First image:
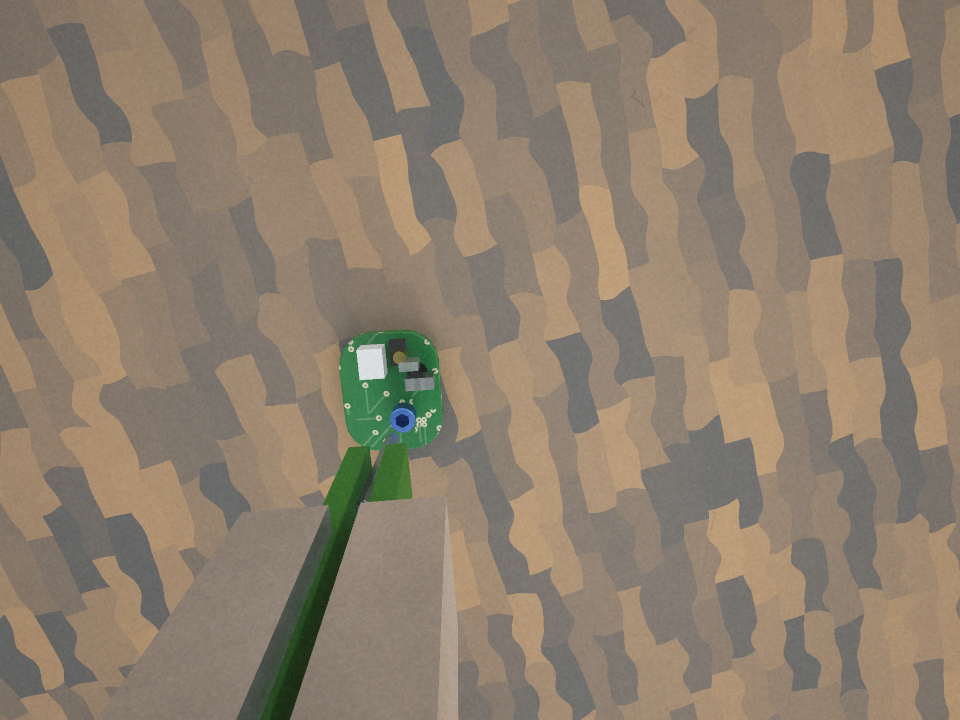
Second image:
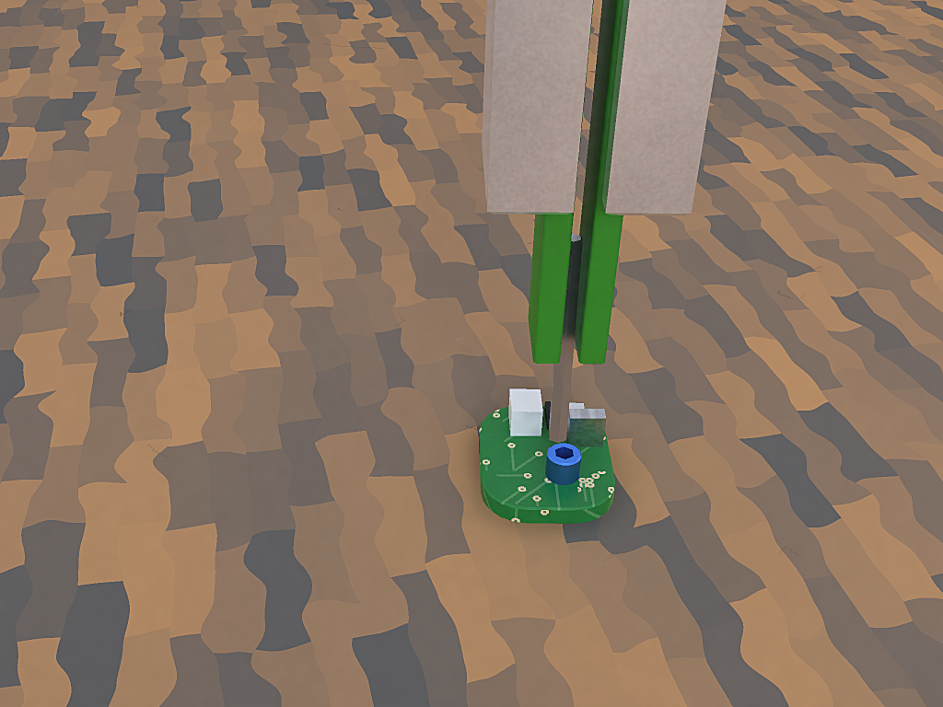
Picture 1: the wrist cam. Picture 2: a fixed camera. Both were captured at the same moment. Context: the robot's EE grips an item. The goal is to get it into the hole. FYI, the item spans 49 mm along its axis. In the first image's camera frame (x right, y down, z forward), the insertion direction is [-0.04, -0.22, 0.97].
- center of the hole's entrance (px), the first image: [402, 420]
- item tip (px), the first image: [393, 439]
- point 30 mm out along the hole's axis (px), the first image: [390, 459]
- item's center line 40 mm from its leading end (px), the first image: [371, 492]
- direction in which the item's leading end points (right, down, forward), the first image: [-0.03, -0.17, 0.99]
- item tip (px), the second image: [557, 438]
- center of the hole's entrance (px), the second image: [564, 452]
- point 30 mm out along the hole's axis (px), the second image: [574, 344]
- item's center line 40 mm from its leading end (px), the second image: [569, 278]
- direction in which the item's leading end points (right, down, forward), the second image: [-0.02, 0.86, 0.51]
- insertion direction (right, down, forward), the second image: [-0.03, 0.83, 0.56]
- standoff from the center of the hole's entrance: 7 mm
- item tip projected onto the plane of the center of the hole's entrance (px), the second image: [555, 461]
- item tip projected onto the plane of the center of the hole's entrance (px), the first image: [395, 431]
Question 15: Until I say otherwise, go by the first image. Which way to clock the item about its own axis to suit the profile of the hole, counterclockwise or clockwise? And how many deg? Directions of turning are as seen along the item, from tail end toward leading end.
0°
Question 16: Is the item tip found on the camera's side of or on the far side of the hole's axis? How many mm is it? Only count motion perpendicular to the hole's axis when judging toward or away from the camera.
far side, 4 mm
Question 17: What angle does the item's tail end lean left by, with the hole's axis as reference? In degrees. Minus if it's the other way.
1
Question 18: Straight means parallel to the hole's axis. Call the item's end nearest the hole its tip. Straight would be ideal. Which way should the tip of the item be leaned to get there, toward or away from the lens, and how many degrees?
Toward the lens, 3°
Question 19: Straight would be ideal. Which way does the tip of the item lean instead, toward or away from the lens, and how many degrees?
Away from the lens, 3°
